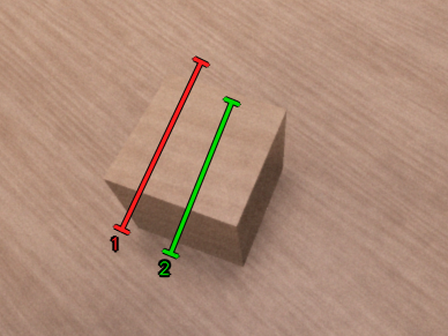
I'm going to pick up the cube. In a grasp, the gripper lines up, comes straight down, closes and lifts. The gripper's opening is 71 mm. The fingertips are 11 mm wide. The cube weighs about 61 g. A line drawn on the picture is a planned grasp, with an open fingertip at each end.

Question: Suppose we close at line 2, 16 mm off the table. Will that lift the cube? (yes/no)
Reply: yes
